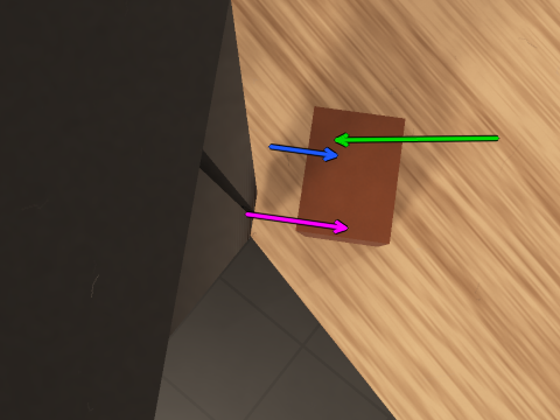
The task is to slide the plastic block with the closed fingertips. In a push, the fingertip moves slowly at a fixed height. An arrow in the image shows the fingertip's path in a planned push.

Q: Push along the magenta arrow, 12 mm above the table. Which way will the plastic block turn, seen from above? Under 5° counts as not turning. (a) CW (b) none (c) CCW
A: c

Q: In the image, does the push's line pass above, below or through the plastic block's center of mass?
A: Below it

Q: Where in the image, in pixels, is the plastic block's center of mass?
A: [349, 184]

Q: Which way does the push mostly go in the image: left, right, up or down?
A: right

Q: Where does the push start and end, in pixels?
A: From [247, 214] to [345, 228]
